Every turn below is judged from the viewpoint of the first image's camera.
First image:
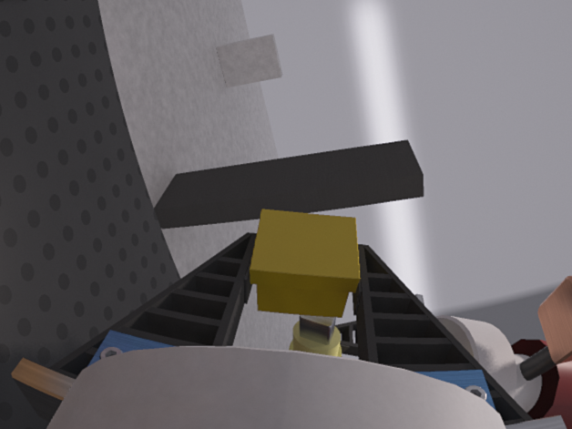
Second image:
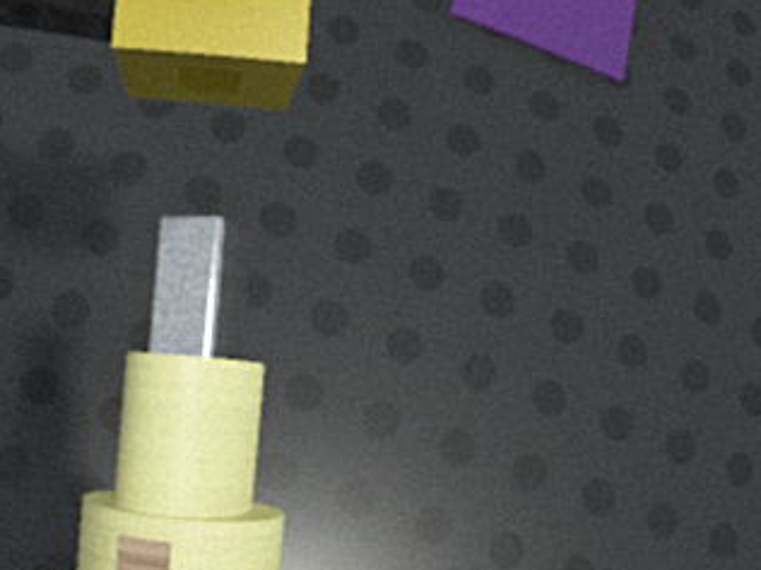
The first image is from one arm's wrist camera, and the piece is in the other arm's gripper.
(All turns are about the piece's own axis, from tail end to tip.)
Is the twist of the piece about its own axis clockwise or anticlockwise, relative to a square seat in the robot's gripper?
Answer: Clockwise
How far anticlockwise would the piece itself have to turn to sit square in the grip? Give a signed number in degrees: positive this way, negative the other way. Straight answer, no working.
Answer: 18
